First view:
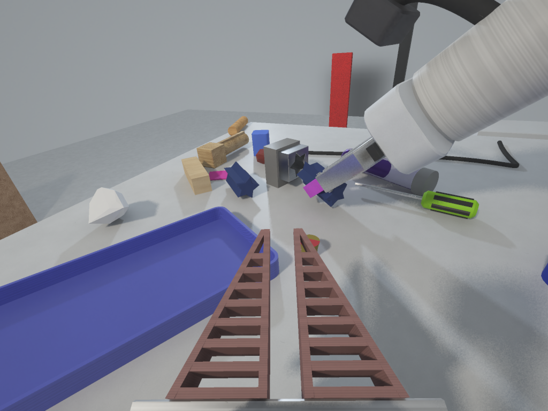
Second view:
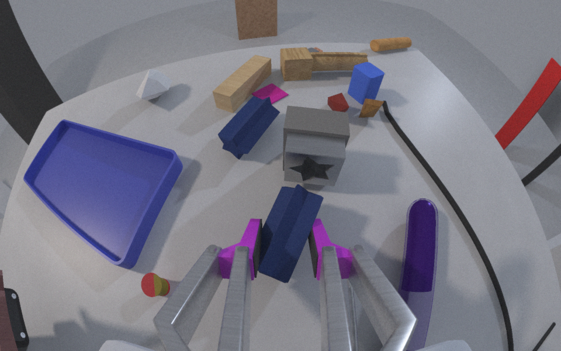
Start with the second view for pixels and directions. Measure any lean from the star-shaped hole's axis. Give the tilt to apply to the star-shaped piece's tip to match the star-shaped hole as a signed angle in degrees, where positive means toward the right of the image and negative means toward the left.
-17°
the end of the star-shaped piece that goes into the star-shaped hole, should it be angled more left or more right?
left
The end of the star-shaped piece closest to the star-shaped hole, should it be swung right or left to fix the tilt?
It should be swung left.
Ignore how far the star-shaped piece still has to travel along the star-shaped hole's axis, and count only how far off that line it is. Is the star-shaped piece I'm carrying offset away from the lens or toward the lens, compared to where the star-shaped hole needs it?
It's offset away from the lens.
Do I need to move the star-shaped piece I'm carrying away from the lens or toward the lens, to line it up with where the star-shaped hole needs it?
I need to move it toward the lens.
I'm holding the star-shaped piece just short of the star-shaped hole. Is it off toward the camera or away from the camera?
It's off away from the camera.
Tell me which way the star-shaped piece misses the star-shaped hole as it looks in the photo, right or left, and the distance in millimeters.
Left, 4 millimeters
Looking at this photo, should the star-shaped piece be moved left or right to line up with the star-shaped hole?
It should be moved right.
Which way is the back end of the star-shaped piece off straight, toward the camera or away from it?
Away from the camera, by 7°.
